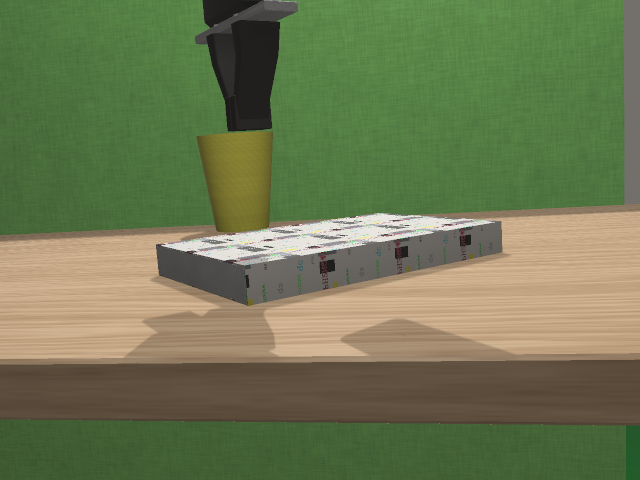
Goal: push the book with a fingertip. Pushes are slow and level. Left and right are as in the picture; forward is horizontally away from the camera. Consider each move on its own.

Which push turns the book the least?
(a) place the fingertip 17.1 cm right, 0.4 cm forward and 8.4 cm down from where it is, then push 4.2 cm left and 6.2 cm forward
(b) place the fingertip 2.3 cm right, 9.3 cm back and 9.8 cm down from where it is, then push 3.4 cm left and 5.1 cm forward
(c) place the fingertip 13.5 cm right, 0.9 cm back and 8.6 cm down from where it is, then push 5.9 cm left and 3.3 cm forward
(c)
